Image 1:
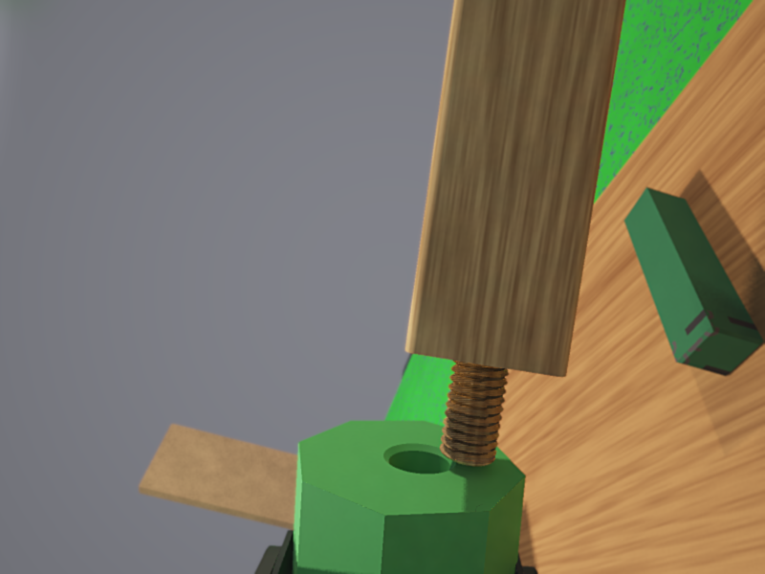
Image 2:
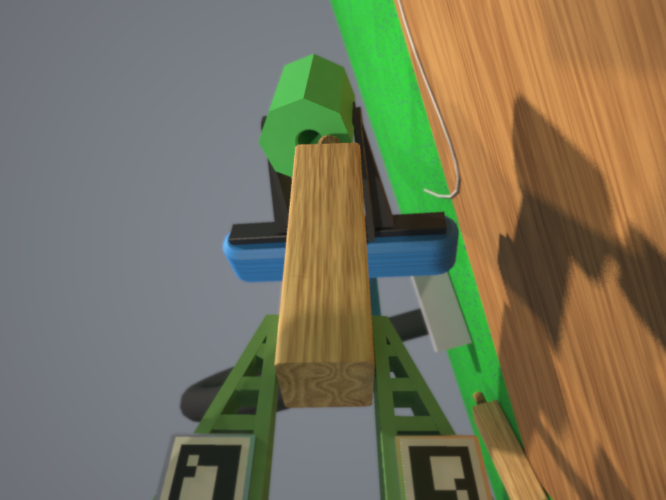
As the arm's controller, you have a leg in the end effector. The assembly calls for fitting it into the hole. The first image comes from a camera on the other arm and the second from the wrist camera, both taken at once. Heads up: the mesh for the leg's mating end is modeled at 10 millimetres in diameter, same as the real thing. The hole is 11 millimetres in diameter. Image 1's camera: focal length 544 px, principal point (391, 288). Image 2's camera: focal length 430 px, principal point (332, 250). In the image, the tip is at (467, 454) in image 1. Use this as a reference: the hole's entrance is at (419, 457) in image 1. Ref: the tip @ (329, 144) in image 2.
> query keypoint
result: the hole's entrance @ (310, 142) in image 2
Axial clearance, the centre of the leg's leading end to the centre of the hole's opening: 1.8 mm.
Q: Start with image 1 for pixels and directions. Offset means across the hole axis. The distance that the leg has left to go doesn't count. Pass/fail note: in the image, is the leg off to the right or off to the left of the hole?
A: Off to the right
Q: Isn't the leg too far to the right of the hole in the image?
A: Yes
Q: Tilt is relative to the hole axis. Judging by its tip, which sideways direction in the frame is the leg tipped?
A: Left
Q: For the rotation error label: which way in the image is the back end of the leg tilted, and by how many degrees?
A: Right, 3°
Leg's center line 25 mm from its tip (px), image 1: (488, 314)
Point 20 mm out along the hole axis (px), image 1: (428, 347)
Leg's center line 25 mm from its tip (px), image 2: (328, 179)
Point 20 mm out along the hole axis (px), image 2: (305, 168)
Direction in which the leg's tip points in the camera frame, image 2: [0.00, -0.71, 0.71]
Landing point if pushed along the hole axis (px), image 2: (329, 142)
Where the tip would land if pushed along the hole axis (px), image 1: (466, 464)
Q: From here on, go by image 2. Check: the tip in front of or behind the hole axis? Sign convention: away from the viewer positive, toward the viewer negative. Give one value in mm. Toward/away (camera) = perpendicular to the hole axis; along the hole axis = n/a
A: -1.5
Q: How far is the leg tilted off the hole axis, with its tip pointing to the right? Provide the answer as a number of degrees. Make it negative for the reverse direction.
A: -3
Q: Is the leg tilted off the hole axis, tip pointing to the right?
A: No
